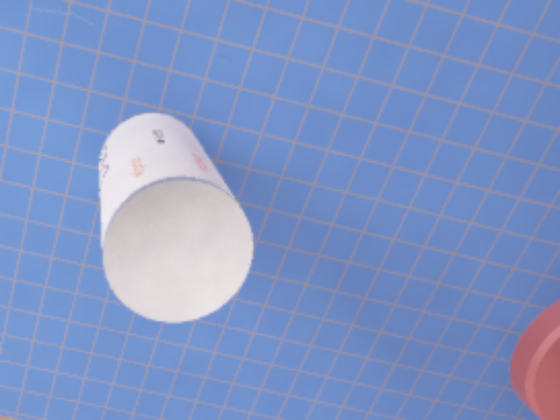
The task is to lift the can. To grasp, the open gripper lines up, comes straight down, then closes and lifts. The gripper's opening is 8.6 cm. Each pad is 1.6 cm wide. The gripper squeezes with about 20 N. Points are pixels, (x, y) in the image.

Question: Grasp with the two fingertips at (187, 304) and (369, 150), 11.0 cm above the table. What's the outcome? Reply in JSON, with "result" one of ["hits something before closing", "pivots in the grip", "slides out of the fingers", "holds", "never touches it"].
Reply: {"result": "hits something before closing"}
